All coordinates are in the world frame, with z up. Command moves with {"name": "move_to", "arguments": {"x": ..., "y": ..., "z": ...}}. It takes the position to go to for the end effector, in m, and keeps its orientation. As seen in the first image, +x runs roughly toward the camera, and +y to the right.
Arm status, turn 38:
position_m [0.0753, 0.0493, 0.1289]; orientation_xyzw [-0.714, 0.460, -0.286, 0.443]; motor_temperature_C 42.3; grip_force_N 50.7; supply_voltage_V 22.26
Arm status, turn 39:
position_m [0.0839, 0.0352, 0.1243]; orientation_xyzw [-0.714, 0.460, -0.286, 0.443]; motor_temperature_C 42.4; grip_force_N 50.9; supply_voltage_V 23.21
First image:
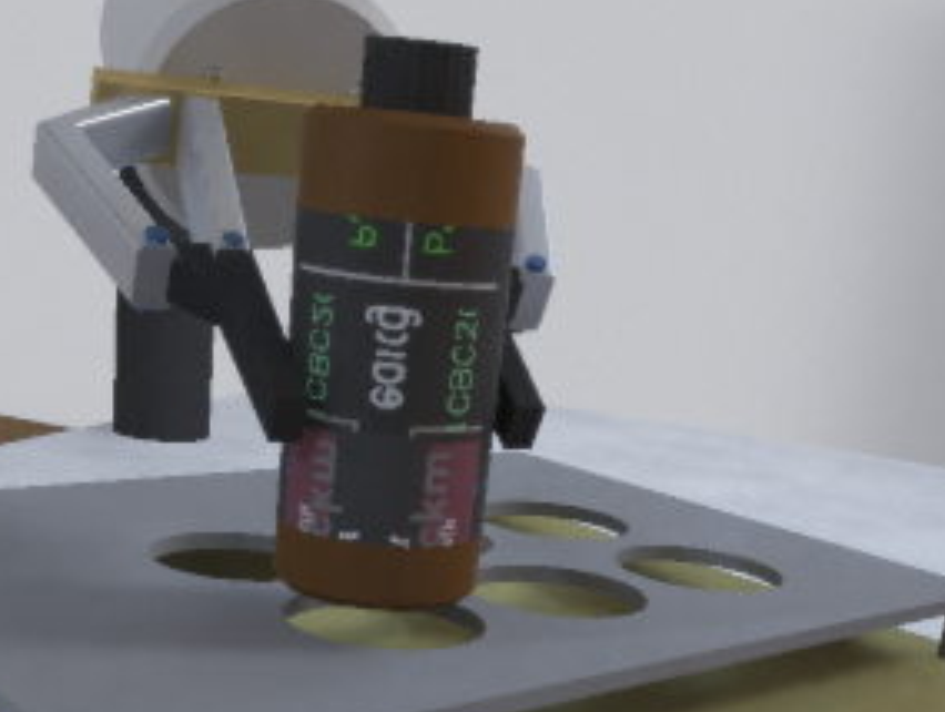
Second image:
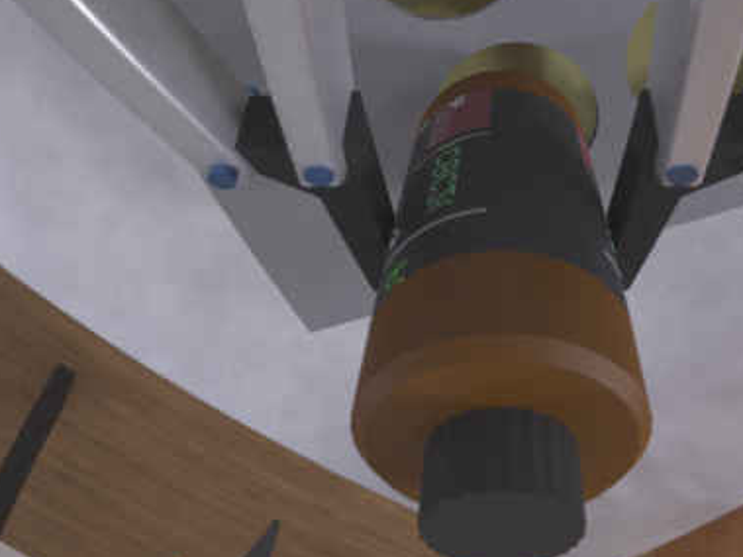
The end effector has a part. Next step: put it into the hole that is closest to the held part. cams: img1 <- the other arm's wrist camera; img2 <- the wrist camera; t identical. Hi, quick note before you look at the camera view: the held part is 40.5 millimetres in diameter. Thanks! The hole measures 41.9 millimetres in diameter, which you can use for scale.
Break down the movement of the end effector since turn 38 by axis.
[0.0086, -0.0141, -0.0046]
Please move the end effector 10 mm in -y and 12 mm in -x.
{"name": "move_to", "arguments": {"x": 0.0719, "y": 0.0252, "z": 0.1243}}
